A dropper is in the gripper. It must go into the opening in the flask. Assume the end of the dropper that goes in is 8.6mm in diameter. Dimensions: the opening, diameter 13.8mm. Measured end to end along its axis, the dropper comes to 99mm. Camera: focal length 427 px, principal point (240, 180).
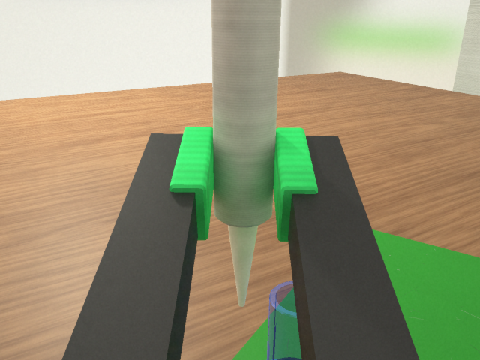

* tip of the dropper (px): (241, 304)
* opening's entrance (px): (298, 297)
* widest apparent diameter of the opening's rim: 47 px
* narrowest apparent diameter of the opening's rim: 29 px
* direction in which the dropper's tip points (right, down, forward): [-0.01, 0.93, 0.37]
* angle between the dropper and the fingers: 102°
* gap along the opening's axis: 1.9 mm
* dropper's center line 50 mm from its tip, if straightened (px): (244, 133)
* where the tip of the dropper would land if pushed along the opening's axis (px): (241, 310)
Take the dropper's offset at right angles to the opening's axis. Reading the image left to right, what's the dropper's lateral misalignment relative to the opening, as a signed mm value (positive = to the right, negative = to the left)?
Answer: -16.4 mm
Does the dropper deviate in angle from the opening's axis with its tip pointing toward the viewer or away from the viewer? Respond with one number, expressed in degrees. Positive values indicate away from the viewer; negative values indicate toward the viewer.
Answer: 0
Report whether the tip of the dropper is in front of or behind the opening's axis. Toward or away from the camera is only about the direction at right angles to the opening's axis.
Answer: in front
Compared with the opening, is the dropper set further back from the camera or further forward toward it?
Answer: Further forward
